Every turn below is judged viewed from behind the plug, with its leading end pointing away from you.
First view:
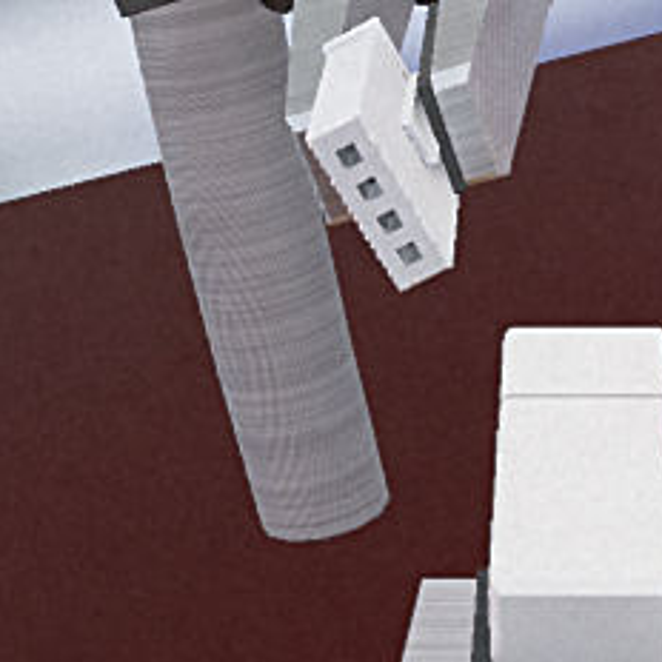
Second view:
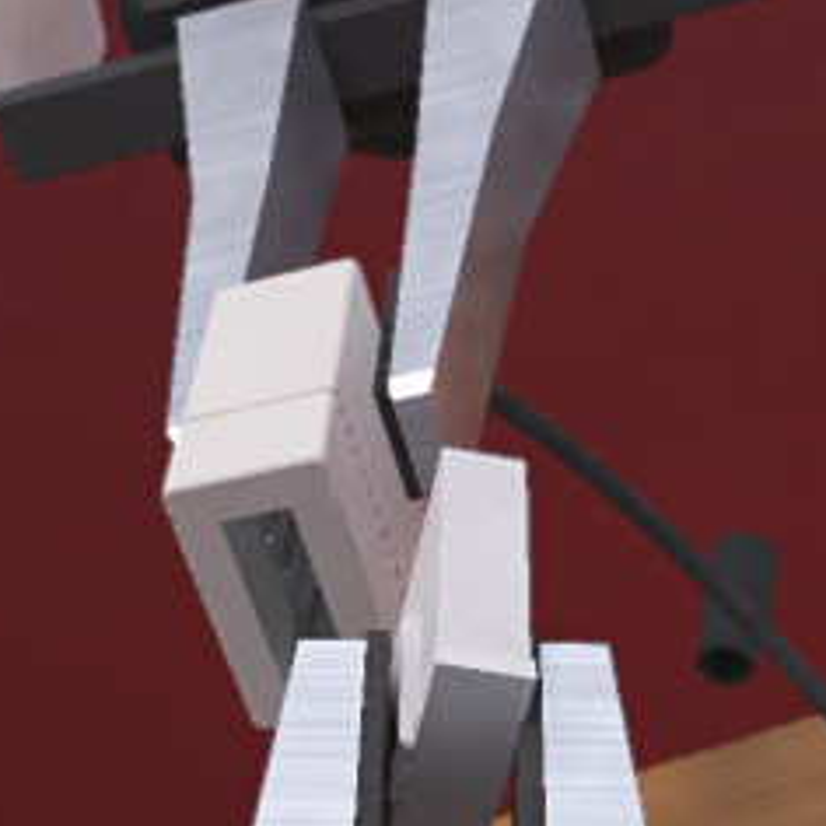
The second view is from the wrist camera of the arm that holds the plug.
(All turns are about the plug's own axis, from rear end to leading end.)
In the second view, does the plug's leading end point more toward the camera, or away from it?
Away
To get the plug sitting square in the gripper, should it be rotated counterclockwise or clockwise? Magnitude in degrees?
11 deg counterclockwise
